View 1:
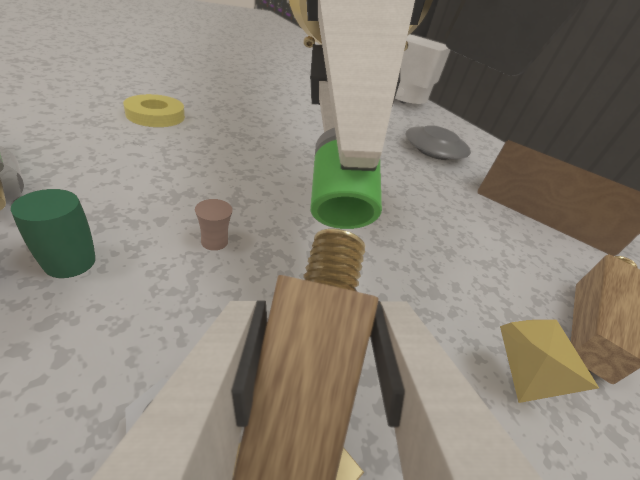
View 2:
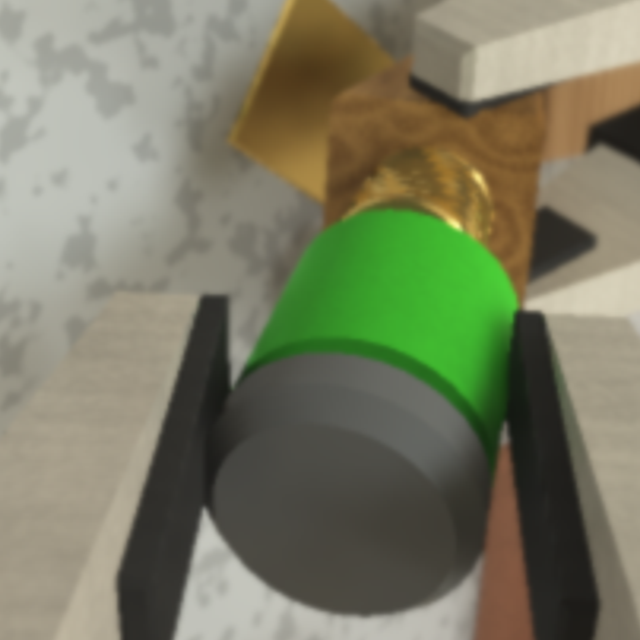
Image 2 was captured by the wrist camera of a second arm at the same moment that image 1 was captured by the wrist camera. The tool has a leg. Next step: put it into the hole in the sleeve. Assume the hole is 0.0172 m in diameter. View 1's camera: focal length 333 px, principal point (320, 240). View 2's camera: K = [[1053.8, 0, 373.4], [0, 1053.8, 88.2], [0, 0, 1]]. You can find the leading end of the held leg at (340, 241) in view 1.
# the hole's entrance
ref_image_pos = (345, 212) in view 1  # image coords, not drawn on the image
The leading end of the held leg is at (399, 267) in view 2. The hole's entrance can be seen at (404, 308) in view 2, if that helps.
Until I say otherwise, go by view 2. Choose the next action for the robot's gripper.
Tilt the leg's tail end 10° toward the camera, pivoting on its tip. Move the leg 1.8 mm right and 1.8 mm toward the camera. Then guide it straight in.
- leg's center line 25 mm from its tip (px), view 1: (321, 323)
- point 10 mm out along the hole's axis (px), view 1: (344, 241)
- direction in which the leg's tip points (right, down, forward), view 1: [0.23, -0.87, 0.44]
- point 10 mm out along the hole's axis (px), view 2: (423, 253)
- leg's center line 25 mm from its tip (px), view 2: (435, 190)
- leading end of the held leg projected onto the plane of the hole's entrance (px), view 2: (381, 316)
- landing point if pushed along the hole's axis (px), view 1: (340, 216)
